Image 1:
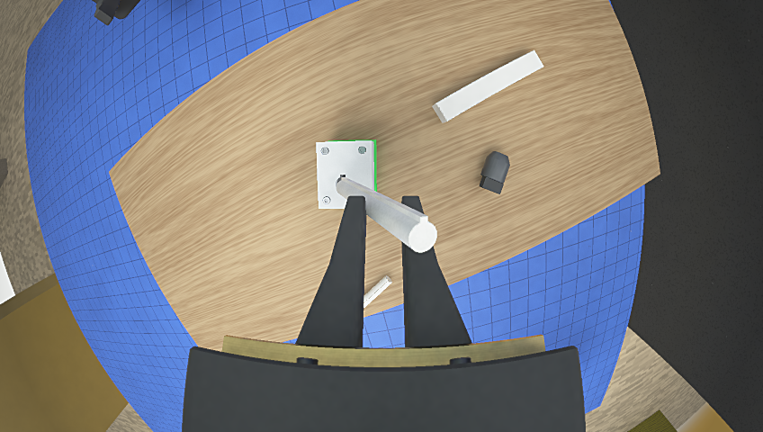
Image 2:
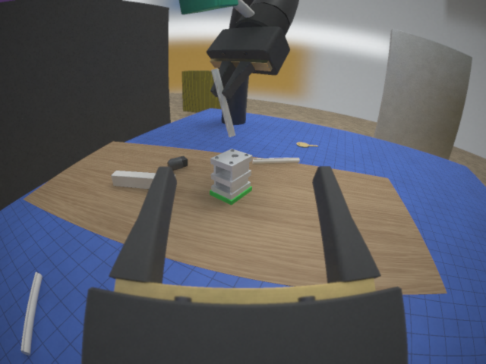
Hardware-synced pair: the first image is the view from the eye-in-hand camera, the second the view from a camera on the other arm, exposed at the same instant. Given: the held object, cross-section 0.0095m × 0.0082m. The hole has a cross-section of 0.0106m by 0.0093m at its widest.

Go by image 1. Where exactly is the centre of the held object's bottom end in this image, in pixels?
[343, 187]

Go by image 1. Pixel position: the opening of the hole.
[342, 184]

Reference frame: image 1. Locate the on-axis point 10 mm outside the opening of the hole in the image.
[340, 186]

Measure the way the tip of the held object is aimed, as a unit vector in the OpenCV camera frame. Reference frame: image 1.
[-0.36, -0.24, 0.90]

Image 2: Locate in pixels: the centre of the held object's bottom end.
[232, 136]

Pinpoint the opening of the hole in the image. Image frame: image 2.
[235, 155]

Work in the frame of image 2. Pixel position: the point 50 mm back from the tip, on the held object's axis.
[222, 96]

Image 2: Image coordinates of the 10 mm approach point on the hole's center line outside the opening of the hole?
[235, 148]

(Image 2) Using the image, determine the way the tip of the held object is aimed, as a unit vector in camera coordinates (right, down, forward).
[0.24, 0.93, 0.27]

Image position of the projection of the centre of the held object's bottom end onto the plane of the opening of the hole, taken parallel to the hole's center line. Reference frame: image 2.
[231, 155]

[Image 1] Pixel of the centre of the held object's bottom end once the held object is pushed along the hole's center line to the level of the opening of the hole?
[349, 181]

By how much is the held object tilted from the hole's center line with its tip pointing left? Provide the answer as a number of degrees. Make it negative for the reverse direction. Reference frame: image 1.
21

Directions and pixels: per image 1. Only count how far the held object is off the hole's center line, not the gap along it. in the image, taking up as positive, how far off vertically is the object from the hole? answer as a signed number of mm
+1.7 mm

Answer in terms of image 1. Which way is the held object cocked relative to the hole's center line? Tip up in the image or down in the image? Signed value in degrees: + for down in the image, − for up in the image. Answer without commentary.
-1

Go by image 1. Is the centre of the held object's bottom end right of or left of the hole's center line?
Right

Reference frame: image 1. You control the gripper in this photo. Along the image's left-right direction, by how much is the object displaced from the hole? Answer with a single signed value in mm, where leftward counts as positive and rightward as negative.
-3.9 mm

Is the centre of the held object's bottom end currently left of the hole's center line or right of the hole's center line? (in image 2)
Left

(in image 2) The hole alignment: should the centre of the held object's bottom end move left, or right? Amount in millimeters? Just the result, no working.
Right, 4.1 mm
